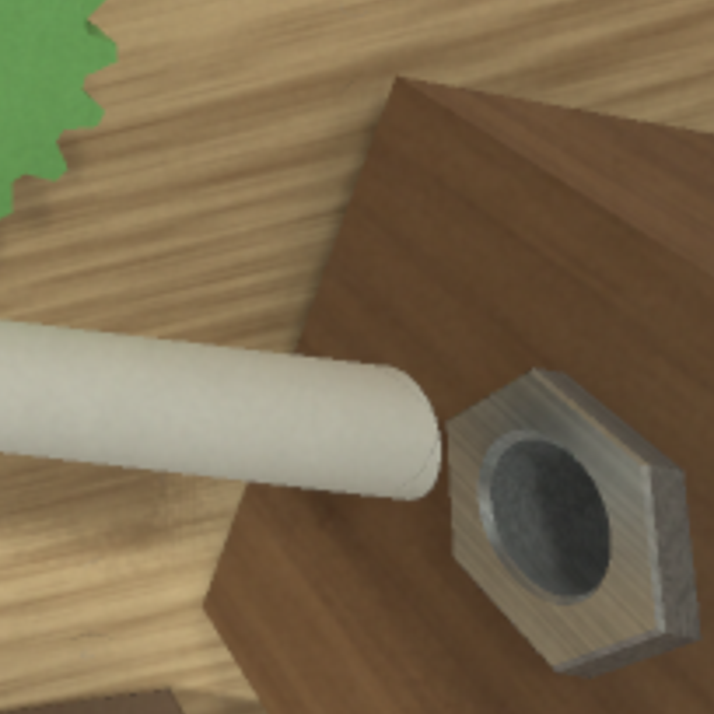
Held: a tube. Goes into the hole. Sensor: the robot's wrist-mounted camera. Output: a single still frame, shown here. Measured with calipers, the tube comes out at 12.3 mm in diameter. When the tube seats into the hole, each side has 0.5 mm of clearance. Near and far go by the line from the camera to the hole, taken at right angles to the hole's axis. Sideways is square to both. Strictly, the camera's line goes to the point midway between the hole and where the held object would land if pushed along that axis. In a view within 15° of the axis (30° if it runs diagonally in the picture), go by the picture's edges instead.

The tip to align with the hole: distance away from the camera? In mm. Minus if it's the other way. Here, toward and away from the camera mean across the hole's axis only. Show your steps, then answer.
Tip at [395, 431], hole at [540, 514]
Gap along the axis ≈ 7.5 mm
Pushed straight in, it lands at [464, 443]
Its miss has a component of 70.1 px away from the camera
Scale that way ≈ 8.45 px/mm
Offset = 70.1 / 8.45 = 8.3 mm
Answer: -8.3

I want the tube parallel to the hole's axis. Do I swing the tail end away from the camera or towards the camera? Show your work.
If it were straight, the tube would be seen about 52° from end-on
It's seen about 54° from end-on
Its tail end leans 54 - 52 = 2° away from the camera, so its tip points towards the camera
Answer: towards
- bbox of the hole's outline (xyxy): [483, 437, 603, 595]
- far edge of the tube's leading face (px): [354, 425]
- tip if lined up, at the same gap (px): [465, 502]
